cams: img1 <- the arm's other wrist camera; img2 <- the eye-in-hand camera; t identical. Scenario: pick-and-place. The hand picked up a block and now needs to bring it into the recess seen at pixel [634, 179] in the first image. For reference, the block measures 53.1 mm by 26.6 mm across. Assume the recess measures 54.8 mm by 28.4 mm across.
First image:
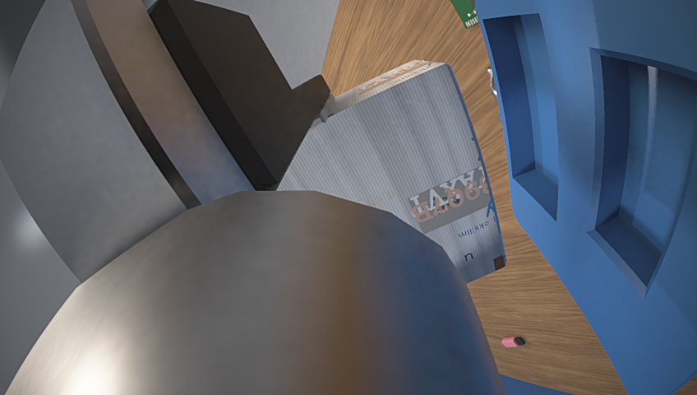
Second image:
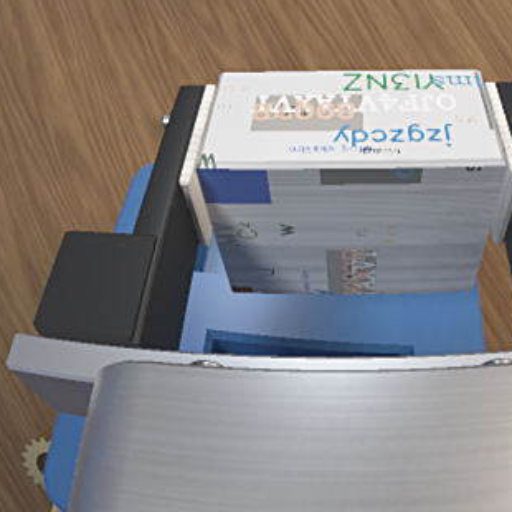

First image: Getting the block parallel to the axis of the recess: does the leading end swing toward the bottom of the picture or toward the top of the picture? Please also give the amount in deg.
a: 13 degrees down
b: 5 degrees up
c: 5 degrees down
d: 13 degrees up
c

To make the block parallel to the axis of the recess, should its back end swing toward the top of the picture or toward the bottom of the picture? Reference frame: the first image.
Up

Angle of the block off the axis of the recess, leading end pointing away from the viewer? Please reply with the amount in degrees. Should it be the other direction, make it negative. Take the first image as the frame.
-4

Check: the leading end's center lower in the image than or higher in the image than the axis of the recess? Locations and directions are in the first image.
Higher

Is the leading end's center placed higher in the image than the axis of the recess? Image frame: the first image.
Yes

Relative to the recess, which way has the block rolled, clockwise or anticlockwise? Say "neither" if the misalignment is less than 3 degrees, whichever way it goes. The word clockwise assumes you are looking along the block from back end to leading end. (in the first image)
neither

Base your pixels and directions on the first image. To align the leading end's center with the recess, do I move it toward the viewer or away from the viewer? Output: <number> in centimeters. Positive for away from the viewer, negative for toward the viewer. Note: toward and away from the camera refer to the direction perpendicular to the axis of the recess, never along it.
-1.4

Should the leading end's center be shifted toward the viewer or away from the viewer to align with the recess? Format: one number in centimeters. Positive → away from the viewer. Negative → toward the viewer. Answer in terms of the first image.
-1.4
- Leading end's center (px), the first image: [469, 160]
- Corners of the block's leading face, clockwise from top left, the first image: [420, 61], [450, 66], [506, 260], [475, 212]
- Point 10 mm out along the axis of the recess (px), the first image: [609, 192]
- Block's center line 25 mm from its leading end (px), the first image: [380, 200]
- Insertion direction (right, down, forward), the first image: [0.93, -0.32, -0.17]
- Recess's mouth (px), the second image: [306, 392]
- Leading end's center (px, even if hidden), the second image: [351, 248]
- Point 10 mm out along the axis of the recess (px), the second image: [308, 378]
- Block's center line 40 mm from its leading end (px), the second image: [350, 120]
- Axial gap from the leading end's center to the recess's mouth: 3.8 cm
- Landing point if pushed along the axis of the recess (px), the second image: [337, 322]
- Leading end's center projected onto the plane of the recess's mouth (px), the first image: [580, 121]
